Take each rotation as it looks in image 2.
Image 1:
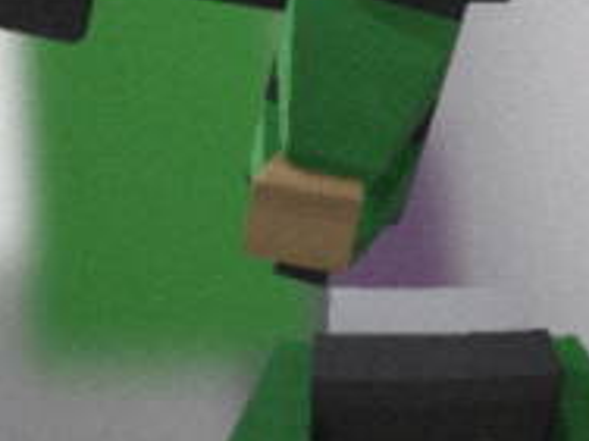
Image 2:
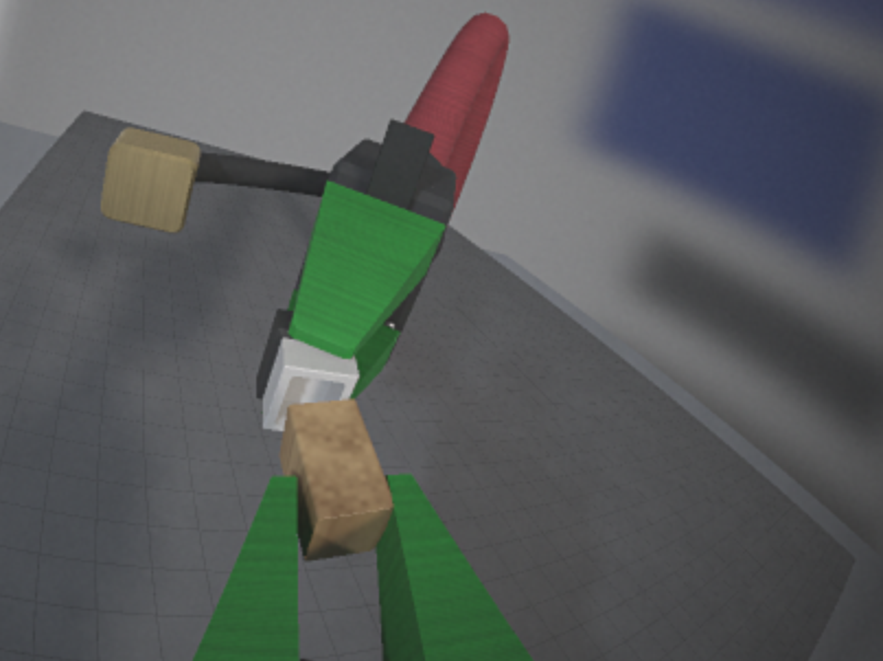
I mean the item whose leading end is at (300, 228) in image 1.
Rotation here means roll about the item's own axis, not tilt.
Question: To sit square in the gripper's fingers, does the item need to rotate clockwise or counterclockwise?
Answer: counterclockwise
